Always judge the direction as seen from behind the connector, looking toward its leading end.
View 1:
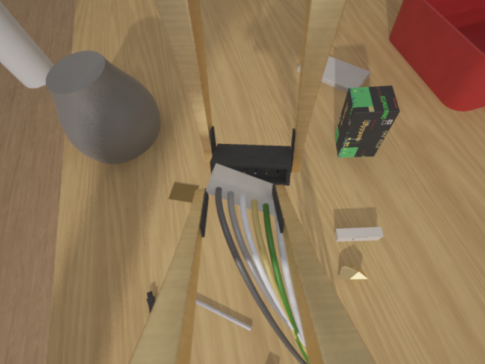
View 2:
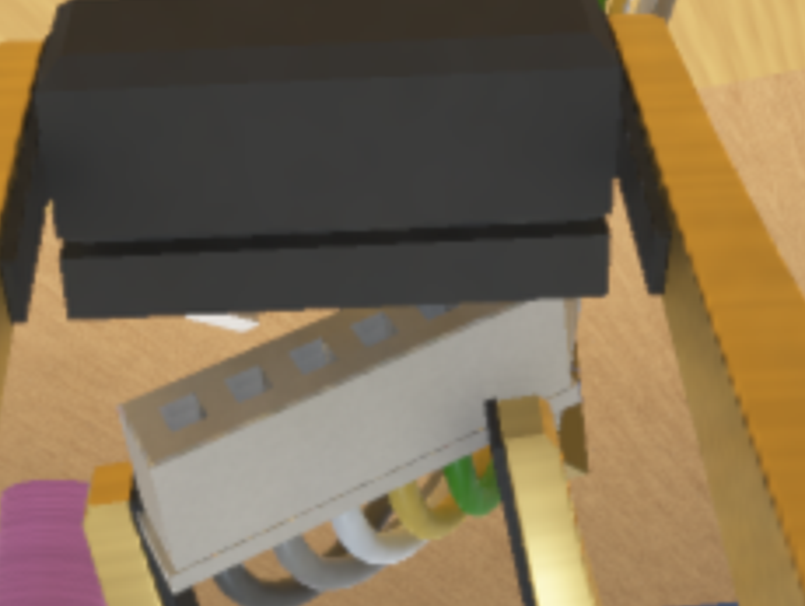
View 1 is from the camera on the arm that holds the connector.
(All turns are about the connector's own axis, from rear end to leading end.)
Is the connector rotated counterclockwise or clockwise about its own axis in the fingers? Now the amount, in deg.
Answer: 25° clockwise
